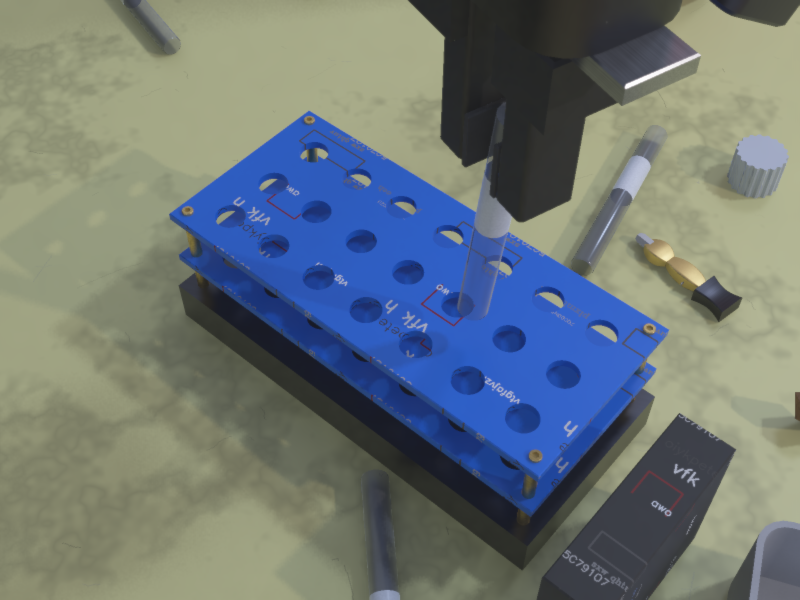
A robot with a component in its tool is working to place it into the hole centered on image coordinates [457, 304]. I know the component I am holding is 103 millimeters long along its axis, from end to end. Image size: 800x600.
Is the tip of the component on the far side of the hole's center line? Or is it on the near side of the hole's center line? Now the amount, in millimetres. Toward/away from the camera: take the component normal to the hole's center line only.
14 mm to the near side

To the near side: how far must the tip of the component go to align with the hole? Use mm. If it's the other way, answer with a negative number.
-14

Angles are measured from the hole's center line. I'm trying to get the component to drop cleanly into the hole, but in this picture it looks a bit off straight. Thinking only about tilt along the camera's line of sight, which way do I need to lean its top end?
Away from the camera

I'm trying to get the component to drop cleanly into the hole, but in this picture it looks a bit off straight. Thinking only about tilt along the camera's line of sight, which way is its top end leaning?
Toward the camera

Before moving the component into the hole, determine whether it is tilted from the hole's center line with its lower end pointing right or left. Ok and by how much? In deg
4 degrees left

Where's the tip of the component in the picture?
(472, 308)

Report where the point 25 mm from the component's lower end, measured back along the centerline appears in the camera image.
(481, 269)

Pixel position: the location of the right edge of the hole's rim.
(473, 305)

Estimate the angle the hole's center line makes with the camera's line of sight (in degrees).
38

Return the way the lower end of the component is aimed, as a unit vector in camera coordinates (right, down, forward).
[-0.07, 0.54, 0.84]

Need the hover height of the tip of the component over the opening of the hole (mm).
16

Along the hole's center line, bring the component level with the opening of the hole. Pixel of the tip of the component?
(470, 335)

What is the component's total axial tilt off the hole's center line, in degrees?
7
